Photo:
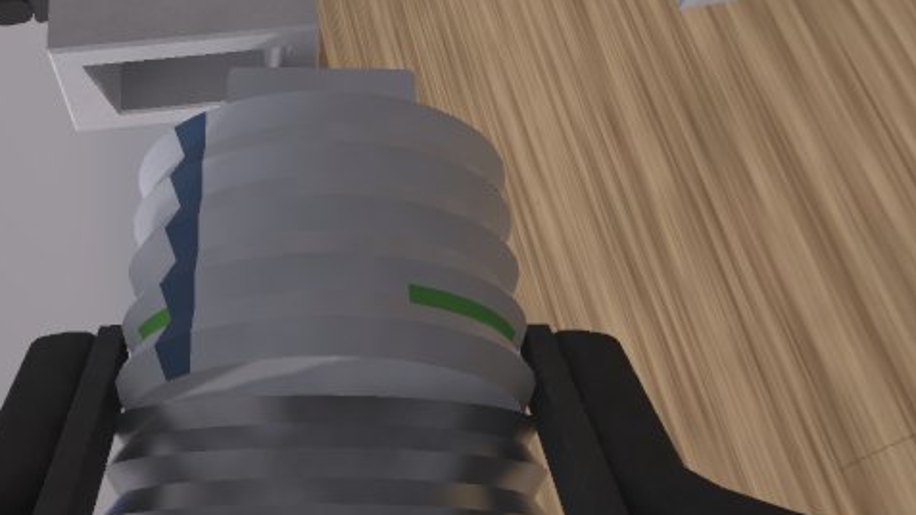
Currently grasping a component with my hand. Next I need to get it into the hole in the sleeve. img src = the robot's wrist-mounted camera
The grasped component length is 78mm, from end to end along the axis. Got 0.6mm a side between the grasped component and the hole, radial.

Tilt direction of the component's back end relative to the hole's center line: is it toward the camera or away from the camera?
toward

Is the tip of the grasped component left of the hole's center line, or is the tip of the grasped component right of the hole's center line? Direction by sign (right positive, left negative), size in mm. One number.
+13.4

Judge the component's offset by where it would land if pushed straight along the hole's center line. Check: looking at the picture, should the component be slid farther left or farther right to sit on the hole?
Farther left

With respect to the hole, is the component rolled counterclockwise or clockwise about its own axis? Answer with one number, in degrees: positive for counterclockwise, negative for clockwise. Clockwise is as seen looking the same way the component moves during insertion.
-2

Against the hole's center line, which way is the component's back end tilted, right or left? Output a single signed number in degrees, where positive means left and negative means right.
+6

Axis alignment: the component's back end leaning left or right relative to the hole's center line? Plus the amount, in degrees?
left, 6°

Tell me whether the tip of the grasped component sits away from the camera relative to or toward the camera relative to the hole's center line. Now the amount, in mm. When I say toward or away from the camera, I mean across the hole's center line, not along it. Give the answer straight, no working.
away, 0.6 mm
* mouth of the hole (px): [191, 82]
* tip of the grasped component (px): [319, 89]
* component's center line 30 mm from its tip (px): [324, 380]
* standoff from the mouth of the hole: 2.0 mm
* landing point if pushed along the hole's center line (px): [317, 73]
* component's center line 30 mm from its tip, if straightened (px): [361, 381]
